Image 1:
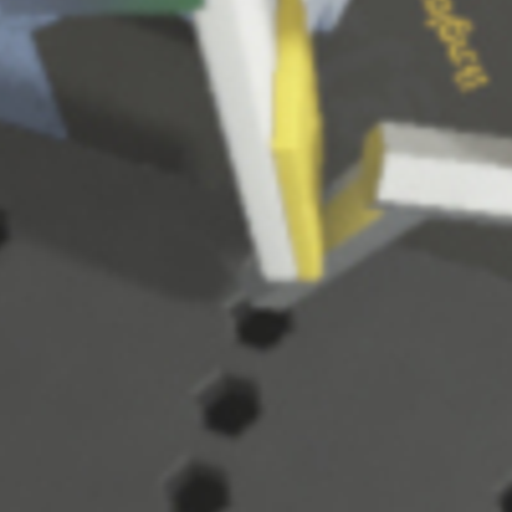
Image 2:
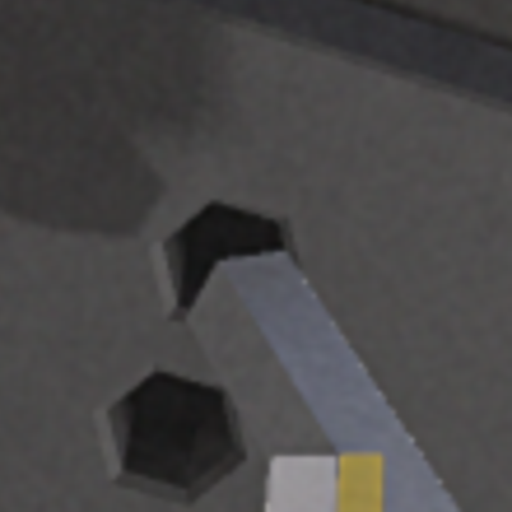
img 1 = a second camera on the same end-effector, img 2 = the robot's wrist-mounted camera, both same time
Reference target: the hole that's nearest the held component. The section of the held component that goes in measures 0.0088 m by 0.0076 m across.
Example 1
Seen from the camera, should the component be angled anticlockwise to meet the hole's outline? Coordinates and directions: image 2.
No

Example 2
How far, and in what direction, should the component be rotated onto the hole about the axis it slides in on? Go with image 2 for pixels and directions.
19 degrees clockwise

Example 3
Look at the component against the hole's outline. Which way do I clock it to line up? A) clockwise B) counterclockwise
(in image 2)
A

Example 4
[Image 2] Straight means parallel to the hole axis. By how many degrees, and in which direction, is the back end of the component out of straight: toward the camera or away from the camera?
4°, away from the camera

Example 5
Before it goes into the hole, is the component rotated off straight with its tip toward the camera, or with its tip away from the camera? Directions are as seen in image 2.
It's rotated with its tip toward the camera.

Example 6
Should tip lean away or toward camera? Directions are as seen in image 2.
away

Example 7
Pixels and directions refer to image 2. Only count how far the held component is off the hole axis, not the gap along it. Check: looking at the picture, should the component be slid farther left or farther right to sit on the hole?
Farther left

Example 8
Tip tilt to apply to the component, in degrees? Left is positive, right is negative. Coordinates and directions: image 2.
-20°

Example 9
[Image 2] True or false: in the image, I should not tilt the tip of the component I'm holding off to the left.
True

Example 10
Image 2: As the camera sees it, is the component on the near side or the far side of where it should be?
the near side
